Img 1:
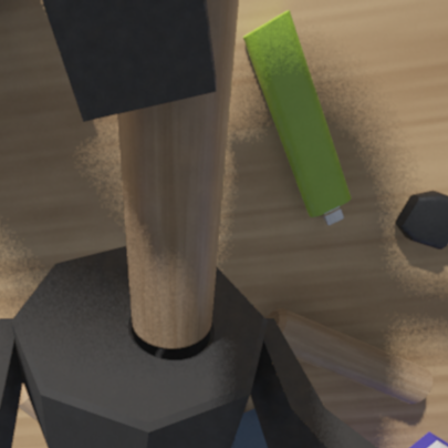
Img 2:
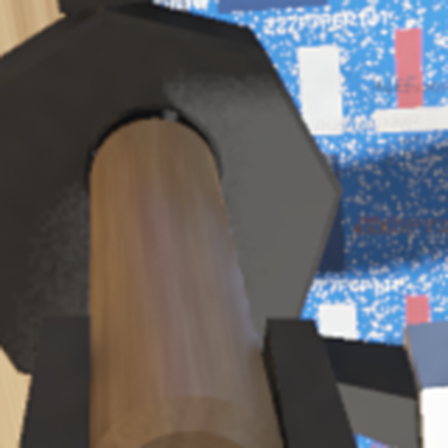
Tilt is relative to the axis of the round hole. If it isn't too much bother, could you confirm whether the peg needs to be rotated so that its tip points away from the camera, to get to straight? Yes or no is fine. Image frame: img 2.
Yes
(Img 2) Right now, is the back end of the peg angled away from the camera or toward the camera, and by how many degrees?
Away from the camera, 6 degrees
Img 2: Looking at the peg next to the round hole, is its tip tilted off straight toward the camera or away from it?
Its tip is tilted off toward the camera.
